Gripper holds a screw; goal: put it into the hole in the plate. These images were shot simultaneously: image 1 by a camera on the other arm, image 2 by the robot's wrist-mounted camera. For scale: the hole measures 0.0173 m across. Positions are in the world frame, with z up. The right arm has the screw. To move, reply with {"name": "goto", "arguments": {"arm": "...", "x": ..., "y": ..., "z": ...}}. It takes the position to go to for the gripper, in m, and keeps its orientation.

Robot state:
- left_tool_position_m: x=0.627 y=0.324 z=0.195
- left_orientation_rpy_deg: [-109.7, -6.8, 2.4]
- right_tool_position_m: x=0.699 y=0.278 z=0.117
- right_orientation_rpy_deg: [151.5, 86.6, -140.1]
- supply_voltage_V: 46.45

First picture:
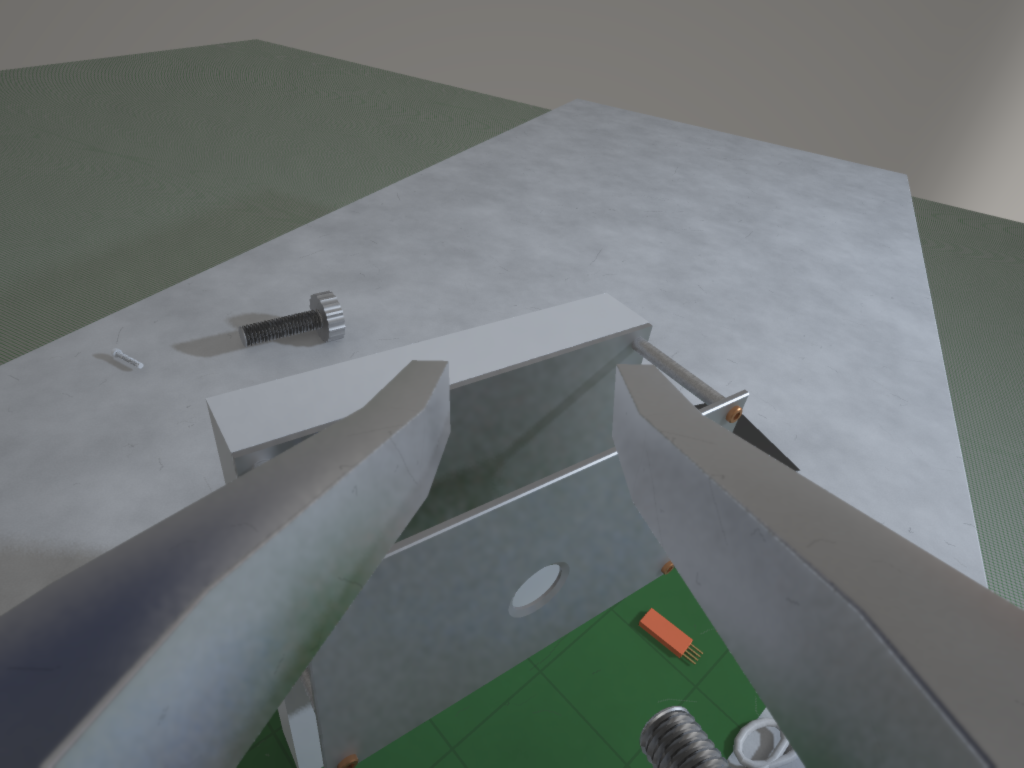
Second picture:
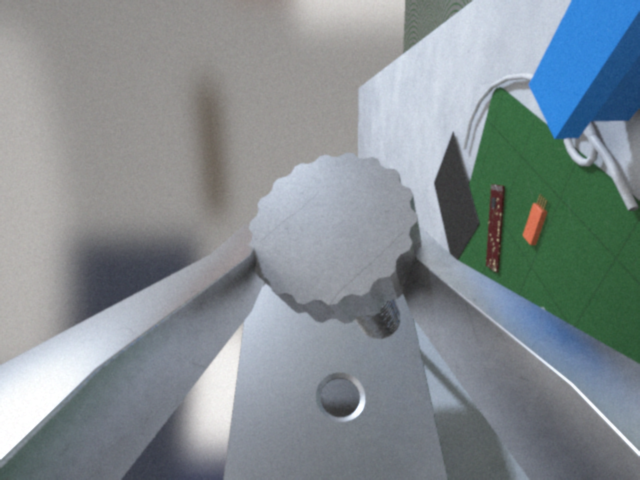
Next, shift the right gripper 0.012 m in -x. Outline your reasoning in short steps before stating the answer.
Now at x=0.699 y=0.278 z=0.117
Move by x=-0.012 y=0.000 z=0.000
x: 0.699 - 0.012 = 0.687
y: 0.278 + 0.000 = 0.278
z: 0.117 + 0.000 = 0.117
Answer: {"name": "goto", "arguments": {"arm": "right", "x": 0.687, "y": 0.278, "z": 0.117}}
